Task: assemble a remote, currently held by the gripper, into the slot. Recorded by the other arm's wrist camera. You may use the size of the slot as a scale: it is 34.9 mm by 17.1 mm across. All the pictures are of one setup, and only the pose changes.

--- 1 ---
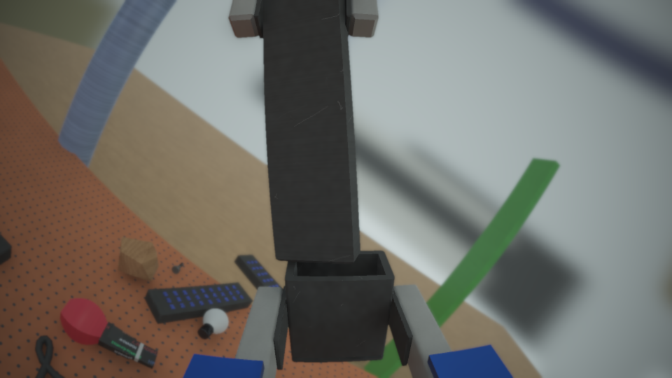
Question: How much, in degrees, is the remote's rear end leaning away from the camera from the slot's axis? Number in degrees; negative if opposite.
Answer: 11

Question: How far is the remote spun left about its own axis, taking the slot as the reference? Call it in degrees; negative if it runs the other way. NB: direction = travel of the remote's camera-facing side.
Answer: 17

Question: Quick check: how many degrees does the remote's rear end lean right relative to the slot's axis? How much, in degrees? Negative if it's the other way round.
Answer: -4

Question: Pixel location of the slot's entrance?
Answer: x=338, y=264

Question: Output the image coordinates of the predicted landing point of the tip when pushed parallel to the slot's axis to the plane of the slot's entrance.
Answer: x=318, y=264

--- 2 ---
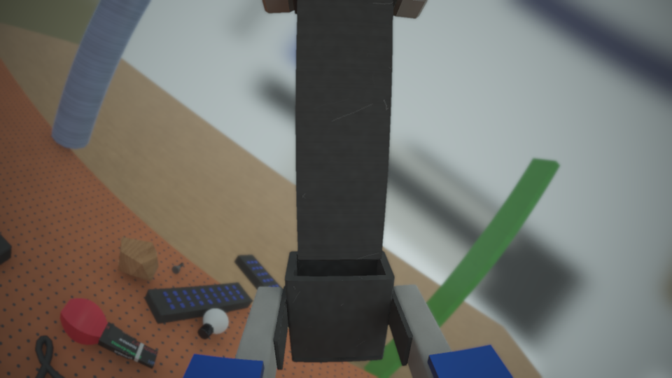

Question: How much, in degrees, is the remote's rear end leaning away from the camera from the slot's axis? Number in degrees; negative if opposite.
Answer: 0

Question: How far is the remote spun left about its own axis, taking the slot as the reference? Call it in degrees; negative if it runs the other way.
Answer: 0

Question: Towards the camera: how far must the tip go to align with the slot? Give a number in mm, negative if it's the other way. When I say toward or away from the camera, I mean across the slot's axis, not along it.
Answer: 0

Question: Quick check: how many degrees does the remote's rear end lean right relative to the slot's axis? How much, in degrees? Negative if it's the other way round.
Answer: 0

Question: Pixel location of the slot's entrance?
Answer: x=338, y=264

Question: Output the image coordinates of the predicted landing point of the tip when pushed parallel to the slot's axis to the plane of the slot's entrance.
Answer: x=338, y=264

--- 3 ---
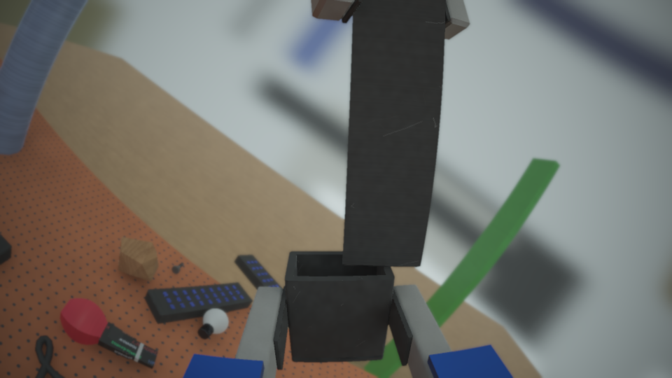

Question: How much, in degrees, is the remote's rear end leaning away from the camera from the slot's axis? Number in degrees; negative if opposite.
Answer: -1

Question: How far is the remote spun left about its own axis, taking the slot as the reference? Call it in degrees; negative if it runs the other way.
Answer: 5

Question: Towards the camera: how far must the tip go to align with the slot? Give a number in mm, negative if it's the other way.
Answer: 5

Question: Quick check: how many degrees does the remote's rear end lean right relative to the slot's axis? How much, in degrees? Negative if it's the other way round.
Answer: 1

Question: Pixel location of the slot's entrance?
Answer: x=338, y=264

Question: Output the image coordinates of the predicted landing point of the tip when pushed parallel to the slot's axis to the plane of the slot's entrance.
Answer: x=380, y=260
